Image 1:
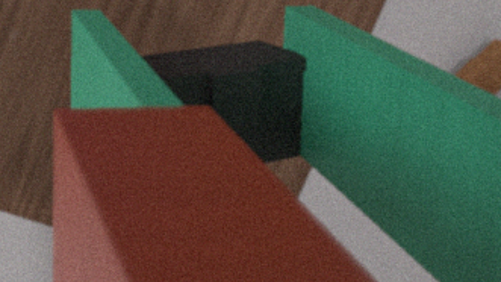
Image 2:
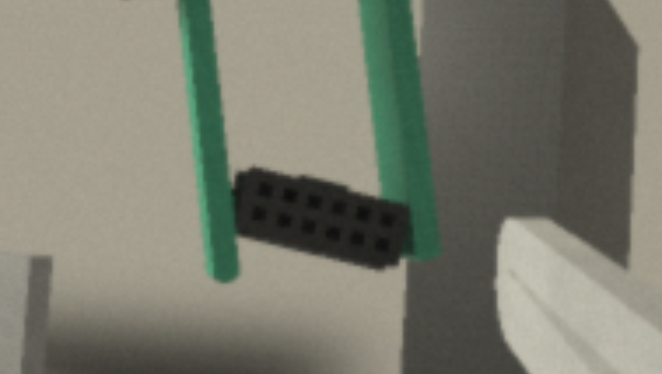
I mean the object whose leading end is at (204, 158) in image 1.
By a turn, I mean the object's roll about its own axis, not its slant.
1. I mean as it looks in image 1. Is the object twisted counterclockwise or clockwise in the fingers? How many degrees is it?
Counterclockwise, 20°
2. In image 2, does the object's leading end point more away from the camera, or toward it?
Toward
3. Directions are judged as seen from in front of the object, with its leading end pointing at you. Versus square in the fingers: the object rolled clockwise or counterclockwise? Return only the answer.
Clockwise
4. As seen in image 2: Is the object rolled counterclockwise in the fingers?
No
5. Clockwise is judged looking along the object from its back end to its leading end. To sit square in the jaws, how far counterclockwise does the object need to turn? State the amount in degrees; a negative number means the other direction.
-20
